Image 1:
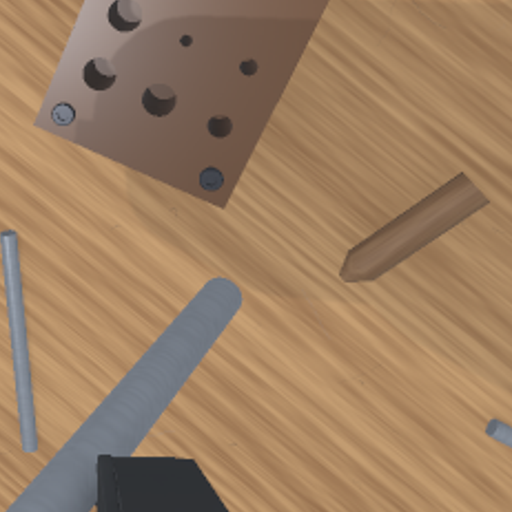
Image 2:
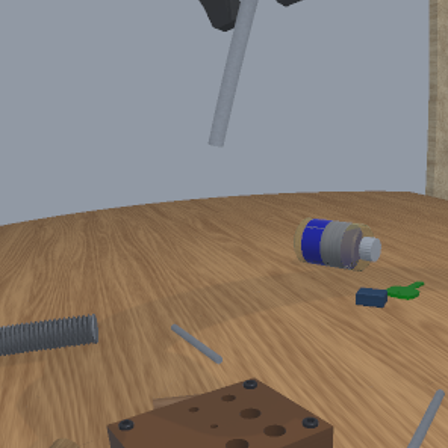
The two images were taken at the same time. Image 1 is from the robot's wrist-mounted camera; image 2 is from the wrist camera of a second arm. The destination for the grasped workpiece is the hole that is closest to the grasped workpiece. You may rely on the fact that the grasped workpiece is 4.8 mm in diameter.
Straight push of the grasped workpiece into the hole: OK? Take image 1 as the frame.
No. Tilt the grasped workpiece's tail end 17° right, pivoting on its tip. Then slide it straight in.
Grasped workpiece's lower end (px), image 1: (222, 296)
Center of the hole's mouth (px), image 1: (219, 126)
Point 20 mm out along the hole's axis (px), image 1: (220, 149)
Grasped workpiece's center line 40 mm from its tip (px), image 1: (75, 478)
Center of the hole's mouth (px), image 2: (228, 398)
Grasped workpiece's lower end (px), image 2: (215, 144)
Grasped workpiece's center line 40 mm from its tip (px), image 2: (244, 22)
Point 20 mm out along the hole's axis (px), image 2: (225, 347)
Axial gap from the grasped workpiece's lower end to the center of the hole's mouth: 89.2 mm
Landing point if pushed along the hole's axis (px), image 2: (227, 398)
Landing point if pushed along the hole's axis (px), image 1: (220, 125)
